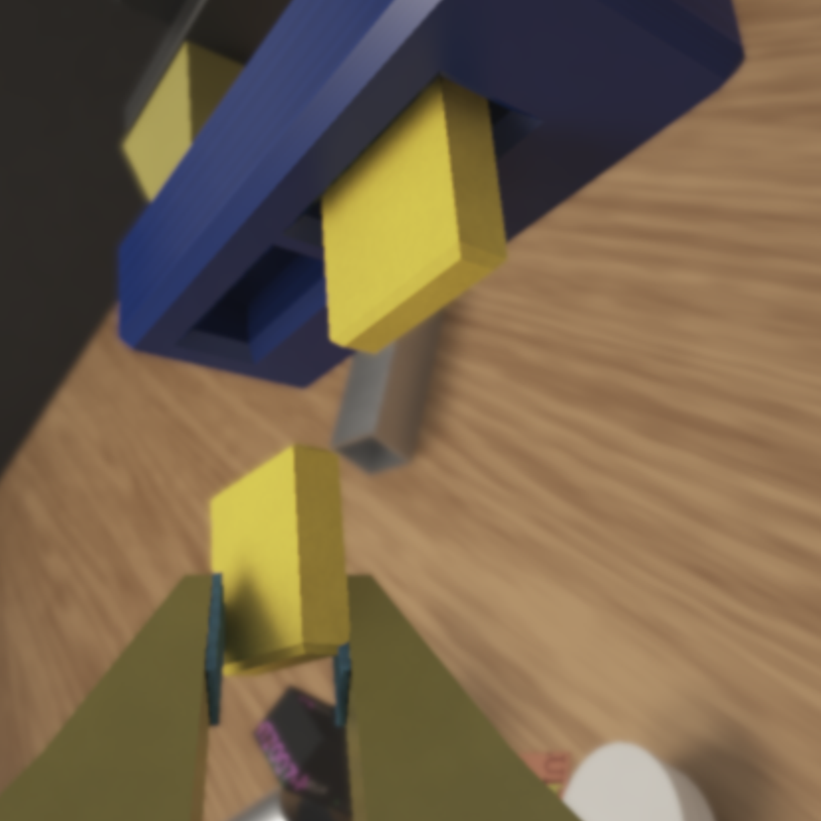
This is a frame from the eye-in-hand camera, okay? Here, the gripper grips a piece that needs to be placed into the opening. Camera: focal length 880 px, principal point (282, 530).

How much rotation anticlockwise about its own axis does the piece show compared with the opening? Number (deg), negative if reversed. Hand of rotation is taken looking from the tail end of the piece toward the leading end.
0.7
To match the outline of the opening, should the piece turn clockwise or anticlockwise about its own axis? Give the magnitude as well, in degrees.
0.7° clockwise
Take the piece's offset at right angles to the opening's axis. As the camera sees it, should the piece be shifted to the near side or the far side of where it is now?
the far side
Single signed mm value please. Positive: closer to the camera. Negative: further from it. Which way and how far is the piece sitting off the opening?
3.0
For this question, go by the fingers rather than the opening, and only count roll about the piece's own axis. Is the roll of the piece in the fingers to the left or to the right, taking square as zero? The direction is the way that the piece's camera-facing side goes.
Right
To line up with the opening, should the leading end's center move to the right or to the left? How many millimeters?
0.3 mm left
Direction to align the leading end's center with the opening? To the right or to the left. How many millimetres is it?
0.3 mm left
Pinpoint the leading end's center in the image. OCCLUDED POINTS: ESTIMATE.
(270, 471)
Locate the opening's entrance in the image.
(262, 311)
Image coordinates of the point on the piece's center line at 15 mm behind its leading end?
(275, 593)
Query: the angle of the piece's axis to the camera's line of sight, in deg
69.9
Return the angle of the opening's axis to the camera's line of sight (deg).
59.7
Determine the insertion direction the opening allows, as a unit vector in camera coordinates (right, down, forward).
[-0.04, -0.96, 0.28]
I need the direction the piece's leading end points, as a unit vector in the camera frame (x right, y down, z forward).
[-0.04, -0.96, 0.28]
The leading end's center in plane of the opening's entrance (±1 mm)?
No
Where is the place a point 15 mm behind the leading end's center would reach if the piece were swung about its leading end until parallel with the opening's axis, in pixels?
(275, 593)
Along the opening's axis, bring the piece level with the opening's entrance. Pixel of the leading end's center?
(263, 299)
